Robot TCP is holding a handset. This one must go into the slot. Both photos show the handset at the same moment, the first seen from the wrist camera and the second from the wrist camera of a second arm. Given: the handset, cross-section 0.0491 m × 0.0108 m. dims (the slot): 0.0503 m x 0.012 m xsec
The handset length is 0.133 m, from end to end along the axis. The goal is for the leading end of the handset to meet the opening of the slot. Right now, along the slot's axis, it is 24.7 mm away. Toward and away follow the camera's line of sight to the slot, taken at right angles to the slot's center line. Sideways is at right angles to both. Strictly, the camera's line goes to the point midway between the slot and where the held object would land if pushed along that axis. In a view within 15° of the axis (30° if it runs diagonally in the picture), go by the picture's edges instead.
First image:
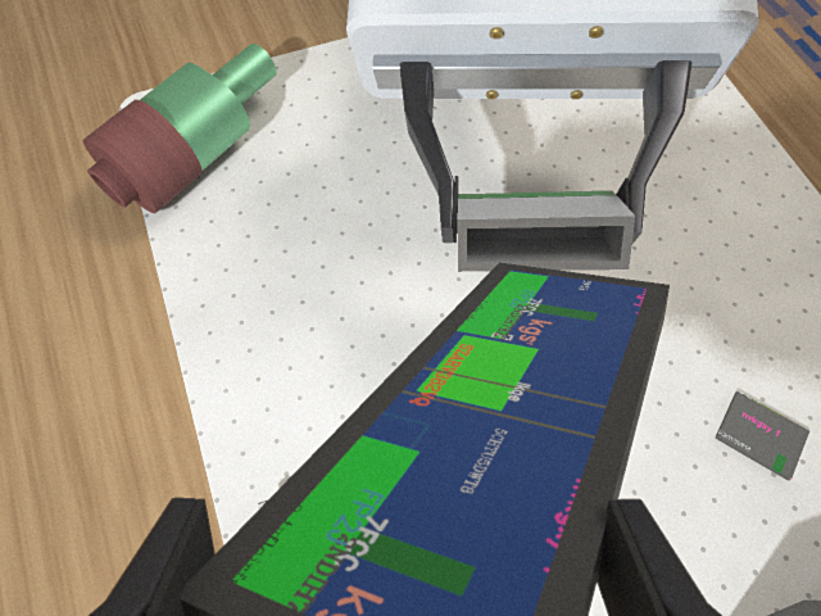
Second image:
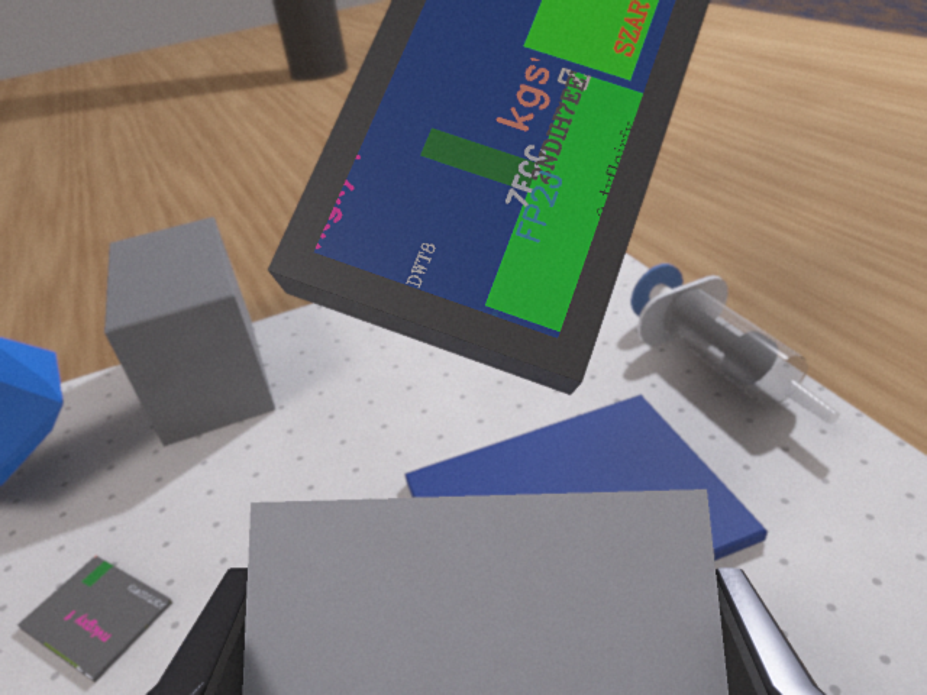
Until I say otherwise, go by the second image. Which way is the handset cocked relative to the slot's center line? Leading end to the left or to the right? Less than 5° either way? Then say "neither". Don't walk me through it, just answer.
left
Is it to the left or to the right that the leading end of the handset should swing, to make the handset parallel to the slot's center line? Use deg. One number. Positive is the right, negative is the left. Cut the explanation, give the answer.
21.8
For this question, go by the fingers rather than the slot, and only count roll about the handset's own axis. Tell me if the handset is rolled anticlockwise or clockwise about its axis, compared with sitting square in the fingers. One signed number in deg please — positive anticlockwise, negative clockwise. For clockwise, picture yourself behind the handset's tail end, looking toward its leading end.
2.7
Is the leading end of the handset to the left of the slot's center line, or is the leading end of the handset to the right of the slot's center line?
left
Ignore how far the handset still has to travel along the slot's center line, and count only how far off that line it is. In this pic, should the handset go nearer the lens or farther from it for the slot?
Nearer
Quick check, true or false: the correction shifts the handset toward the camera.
True
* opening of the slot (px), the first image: (543, 244)
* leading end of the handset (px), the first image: (578, 289)
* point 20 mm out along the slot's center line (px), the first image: (551, 266)
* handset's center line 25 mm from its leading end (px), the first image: (557, 324)
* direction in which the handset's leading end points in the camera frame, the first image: [0.44, -0.40, 0.80]
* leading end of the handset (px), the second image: (423, 335)
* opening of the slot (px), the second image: (477, 497)
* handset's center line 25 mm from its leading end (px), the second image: (479, 194)
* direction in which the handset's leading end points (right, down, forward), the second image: [-0.35, 0.91, -0.21]
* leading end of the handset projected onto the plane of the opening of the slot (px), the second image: (426, 500)
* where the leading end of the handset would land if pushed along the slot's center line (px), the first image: (565, 260)
